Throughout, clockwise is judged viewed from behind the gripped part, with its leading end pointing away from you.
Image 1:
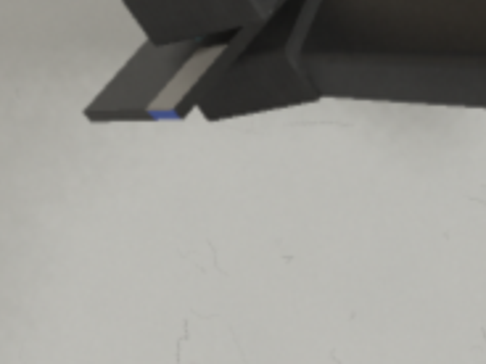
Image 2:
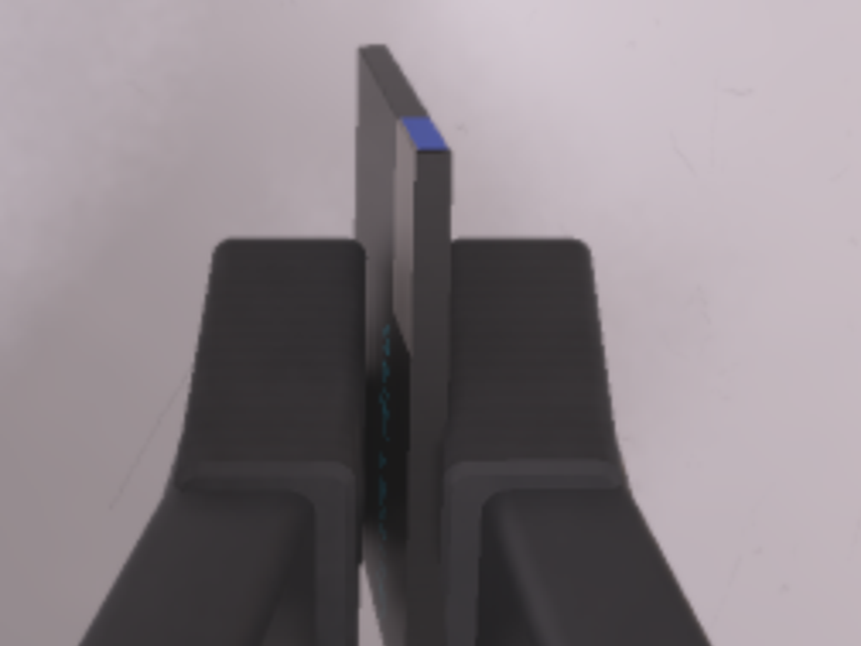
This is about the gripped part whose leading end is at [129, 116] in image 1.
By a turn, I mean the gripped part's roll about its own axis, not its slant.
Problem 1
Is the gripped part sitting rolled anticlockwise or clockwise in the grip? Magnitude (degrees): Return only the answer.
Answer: Clockwise, 9°
